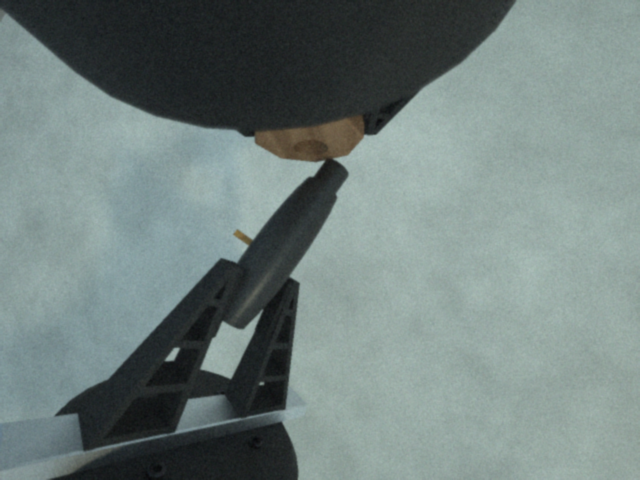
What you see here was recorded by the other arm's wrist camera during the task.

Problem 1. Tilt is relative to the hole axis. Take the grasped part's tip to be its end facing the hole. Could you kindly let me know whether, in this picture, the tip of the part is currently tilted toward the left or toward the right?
The tip is tilted toward the right.
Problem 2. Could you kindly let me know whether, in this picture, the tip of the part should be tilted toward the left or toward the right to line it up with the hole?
The tip should be tilted toward the left.
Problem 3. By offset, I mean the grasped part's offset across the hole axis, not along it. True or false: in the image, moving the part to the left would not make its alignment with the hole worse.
True
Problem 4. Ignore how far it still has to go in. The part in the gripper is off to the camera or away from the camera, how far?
Away from the camera, 9.1 mm.
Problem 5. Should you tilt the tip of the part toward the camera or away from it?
toward
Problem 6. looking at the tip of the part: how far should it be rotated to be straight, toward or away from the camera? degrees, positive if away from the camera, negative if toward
-3.2°
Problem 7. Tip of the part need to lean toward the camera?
Yes
